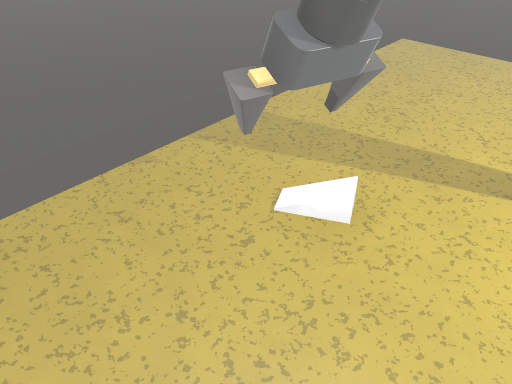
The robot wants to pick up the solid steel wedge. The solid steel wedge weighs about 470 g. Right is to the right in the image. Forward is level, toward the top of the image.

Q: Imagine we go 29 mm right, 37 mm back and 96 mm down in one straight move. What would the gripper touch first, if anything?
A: The solid steel wedge
